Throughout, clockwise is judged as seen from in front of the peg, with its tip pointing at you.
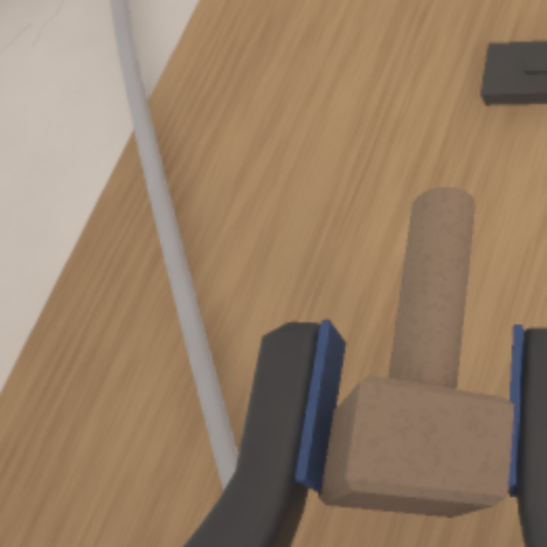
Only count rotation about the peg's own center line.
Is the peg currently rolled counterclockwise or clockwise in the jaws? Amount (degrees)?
counterclockwise, 25 deg
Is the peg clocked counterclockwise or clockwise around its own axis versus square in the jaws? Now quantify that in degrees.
counterclockwise, 25 deg
